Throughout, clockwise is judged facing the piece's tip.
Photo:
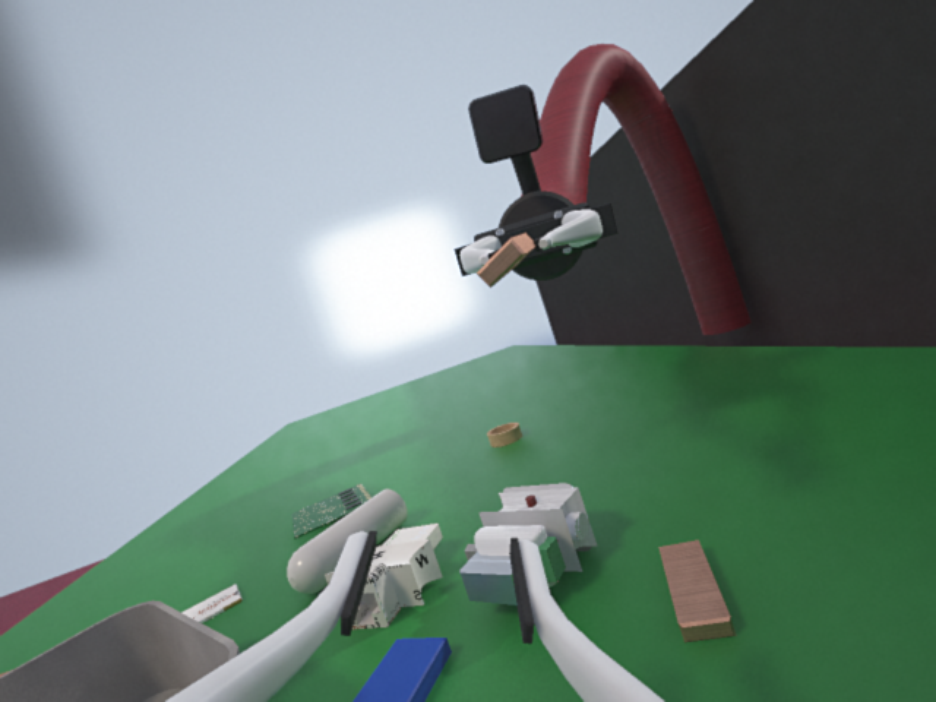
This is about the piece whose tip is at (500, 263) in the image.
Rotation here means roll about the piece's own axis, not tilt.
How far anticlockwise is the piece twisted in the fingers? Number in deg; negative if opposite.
29
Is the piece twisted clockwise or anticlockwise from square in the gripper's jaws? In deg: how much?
anticlockwise, 29°
